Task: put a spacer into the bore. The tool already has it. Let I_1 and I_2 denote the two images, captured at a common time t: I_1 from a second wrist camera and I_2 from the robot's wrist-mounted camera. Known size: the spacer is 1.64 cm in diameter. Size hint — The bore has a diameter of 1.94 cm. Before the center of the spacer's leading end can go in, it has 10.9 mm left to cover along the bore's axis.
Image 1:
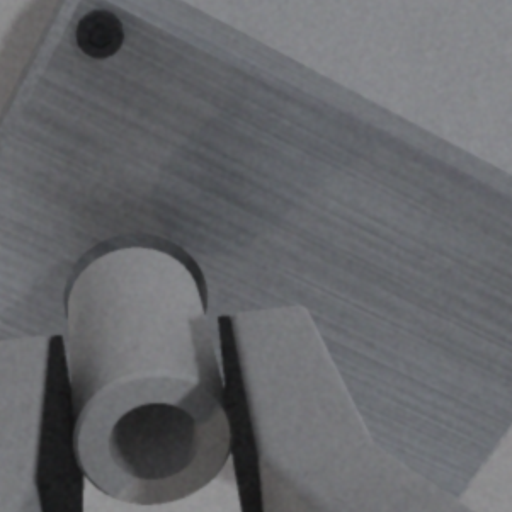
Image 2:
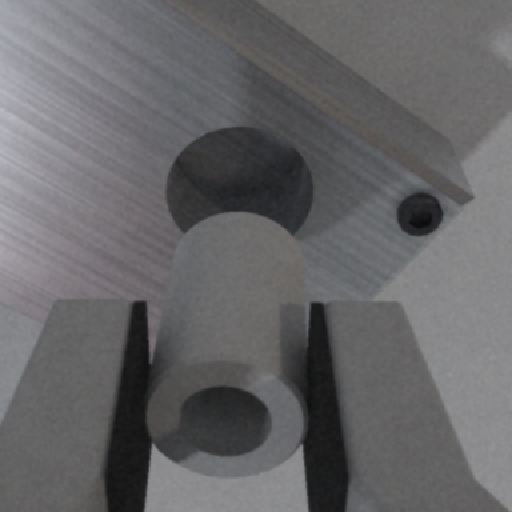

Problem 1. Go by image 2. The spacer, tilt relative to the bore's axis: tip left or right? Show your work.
Tip at (238, 269)
20 mm back along its center line: (229, 372)
If it were straight, that would be at (239, 378)
The difference has a component of 10.1 px left
At about 9.48 px/mm, that's 10.1 / 9.48 = 1.1 mm
Its tail end leans asin(1.1 / 20) = 3° that way, so its tip points right
Final answer: right
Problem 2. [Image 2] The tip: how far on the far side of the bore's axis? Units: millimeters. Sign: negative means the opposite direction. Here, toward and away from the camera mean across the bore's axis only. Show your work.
Image 2: tip at (238, 269), bore at (239, 194)
Image 1: tip at (134, 307), bore at (136, 299)
Let g be the gap along the axis, d the offset away from image 2's camera, and s the offset to the right in image 2
s ≈ -0.2 mm
In image 2 it looks 9.3 mm out along the axis: 0.5 g + 0.87 d = 9.3
In image 1 it looks 0.9 mm out along the axis: 0.45 g - 0.89 d + 0.09 s = 0.9
Solving: g = 10.8 mm, d = 4.5 mm
Final answer: 4.5
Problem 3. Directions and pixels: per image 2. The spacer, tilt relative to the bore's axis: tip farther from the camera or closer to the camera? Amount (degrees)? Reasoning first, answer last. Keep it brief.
Tip at (238, 269)
20 mm back along its center line: (229, 372)
If it were straight, that would be at (239, 378)
The difference has a component of 6.0 px closer to the camera
At about 7.08 px/mm, that's 6.0 / 7.08 = 0.8 mm
Its tail end leans asin(0.8 / 20) = 2° that way, so its tip points farther from the camera
Final answer: farther, 2 degrees
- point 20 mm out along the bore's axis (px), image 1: (139, 376)
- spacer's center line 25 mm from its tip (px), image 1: (152, 425)
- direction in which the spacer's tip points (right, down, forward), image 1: [-0.10, -0.37, 0.92]
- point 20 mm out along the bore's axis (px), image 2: (240, 283)
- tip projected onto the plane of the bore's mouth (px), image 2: (238, 223)
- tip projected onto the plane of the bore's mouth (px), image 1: (132, 269)
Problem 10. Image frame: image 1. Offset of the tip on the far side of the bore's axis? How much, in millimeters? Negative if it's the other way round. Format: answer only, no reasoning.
-4.5
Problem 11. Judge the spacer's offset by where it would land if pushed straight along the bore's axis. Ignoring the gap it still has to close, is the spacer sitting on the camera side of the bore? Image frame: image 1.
Yes
